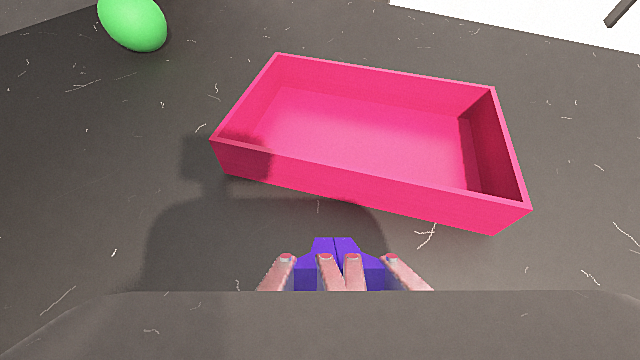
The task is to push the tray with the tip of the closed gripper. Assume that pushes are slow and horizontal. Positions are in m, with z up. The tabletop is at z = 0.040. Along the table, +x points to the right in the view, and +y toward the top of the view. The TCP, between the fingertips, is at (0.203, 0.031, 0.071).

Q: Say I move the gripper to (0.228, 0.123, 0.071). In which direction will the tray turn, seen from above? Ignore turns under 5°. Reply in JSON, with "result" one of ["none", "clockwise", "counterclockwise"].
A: {"result": "none"}
